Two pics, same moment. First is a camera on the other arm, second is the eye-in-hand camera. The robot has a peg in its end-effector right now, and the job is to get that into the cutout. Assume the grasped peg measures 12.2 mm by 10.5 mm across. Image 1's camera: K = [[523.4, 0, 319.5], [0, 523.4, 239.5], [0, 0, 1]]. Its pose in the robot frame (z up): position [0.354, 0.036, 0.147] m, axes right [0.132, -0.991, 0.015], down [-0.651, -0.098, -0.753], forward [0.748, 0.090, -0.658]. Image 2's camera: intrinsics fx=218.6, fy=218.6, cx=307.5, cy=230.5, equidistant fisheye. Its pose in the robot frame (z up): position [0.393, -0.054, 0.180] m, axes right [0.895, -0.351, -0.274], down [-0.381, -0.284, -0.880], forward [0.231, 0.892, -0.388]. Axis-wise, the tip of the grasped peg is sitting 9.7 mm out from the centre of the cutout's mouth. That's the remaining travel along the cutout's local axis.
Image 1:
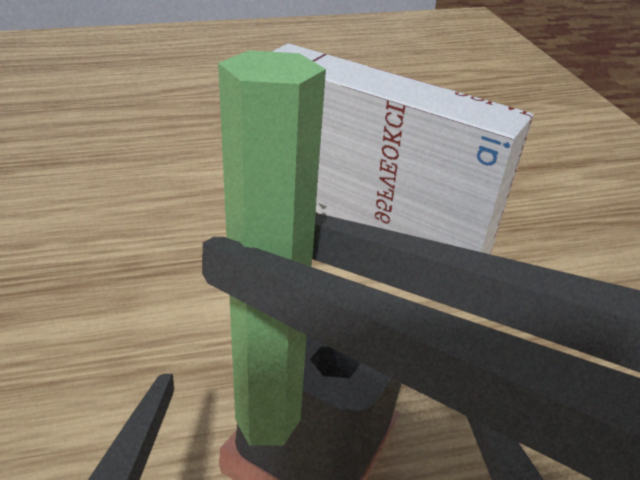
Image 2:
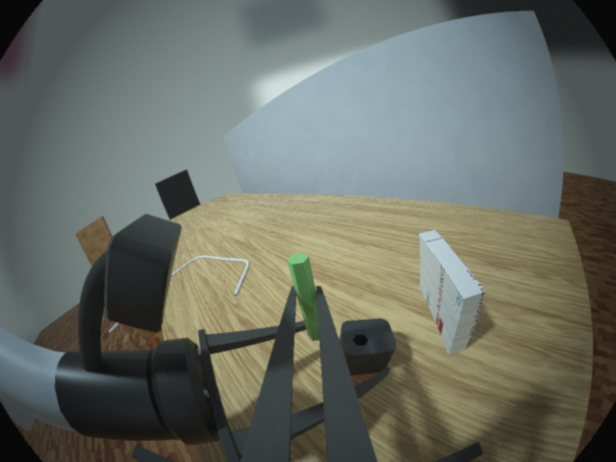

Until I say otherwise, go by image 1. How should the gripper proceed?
Swing the peg's back end 3.5° right and 9.3° away from the camera, pivoting on its leading end. Shift the peg 12.0 mm right and 31.6 mm away from the camera. Then push it straight in.
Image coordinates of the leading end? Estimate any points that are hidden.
(267, 419)
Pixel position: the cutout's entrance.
(335, 361)
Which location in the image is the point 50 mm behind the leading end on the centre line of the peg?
(270, 190)
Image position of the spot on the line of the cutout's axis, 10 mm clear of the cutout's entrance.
(341, 329)
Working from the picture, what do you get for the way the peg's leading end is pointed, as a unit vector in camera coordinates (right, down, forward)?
[-0.07, 0.80, 0.59]
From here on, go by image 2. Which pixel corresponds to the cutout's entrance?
(360, 339)
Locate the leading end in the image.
(316, 335)
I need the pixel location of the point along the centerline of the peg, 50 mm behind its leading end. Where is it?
(303, 281)
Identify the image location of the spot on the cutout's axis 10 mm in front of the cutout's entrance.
(362, 331)
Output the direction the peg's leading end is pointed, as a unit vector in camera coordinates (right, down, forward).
[0.18, 0.90, 0.40]
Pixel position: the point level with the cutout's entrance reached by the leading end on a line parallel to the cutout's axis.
(316, 342)
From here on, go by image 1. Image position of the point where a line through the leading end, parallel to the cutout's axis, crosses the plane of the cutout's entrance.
(262, 455)
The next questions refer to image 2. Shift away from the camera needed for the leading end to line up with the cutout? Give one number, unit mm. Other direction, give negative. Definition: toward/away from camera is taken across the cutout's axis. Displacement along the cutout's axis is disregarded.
8.0
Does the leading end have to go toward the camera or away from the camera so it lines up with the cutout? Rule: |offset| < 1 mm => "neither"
away
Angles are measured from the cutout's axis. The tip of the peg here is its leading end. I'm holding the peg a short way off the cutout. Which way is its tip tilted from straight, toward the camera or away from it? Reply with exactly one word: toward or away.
away
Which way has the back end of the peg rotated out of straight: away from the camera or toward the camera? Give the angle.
Toward the camera, 2.3°
